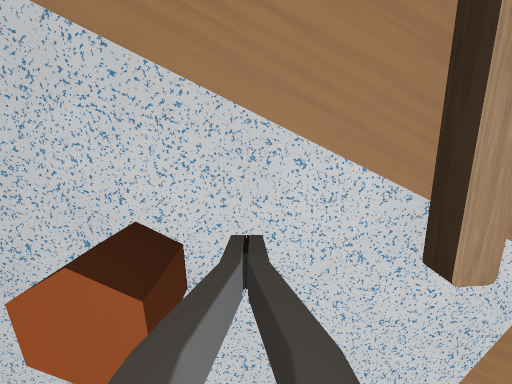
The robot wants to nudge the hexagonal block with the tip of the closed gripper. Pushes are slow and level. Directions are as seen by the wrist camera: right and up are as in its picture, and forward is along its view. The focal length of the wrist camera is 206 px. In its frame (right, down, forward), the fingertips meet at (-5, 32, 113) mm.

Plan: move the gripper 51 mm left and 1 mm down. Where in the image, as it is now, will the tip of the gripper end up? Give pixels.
(154, 252)

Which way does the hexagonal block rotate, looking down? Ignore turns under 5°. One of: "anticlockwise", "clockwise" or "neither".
anticlockwise
